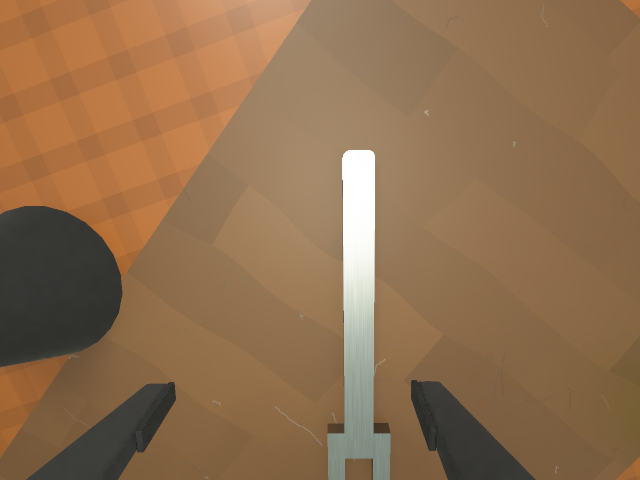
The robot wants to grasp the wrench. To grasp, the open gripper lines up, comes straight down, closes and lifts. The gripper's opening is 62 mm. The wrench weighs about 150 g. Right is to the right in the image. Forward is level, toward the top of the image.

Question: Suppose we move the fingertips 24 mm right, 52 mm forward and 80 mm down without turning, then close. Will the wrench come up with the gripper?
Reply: Yes.

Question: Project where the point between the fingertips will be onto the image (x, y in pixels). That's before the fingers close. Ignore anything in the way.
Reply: (361, 175)

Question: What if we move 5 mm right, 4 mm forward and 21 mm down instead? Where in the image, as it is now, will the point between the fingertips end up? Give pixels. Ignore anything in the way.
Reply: (314, 341)

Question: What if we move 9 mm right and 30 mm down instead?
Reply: (325, 341)

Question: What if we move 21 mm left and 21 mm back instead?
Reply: (218, 457)

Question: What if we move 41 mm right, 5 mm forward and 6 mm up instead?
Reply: (454, 383)

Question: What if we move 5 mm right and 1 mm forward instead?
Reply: (311, 387)

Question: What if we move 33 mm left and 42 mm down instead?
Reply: (209, 326)

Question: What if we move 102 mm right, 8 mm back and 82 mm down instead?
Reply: (533, 309)
